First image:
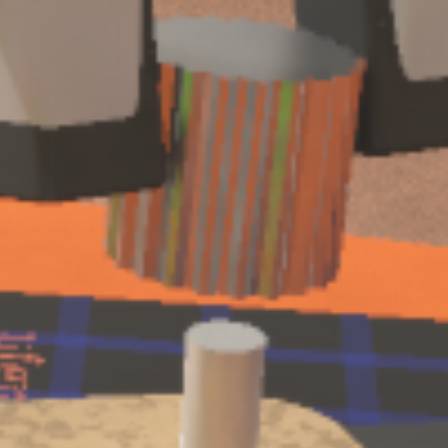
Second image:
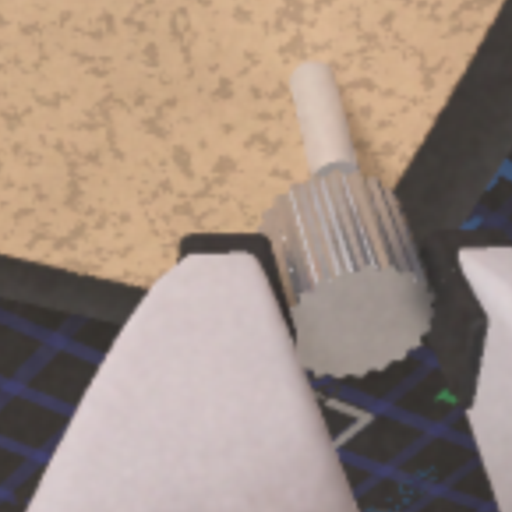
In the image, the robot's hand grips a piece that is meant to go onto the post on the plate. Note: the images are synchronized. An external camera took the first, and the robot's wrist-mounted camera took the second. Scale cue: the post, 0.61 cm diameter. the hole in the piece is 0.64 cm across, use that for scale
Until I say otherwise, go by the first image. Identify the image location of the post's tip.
(226, 336)
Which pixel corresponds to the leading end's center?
(221, 259)
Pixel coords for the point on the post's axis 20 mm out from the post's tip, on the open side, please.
(243, 81)
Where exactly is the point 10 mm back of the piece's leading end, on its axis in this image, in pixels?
(235, 128)
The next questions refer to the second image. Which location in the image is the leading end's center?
(329, 228)
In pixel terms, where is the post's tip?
(336, 180)
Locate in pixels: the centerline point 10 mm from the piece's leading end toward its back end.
(347, 286)
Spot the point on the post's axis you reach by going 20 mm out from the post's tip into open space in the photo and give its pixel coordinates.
(364, 297)
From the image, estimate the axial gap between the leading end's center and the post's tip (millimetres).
7.0
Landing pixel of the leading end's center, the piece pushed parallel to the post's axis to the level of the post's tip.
(320, 189)
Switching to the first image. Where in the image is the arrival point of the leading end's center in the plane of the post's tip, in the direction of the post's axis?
(215, 346)
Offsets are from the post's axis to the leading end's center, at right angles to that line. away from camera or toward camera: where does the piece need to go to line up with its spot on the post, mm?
away from camera, 2.2 mm
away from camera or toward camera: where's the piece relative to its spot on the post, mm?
toward camera, 2.2 mm
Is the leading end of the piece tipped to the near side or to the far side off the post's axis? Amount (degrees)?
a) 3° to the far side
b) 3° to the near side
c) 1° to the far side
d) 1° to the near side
b
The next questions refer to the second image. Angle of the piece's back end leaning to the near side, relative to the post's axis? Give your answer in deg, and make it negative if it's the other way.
0
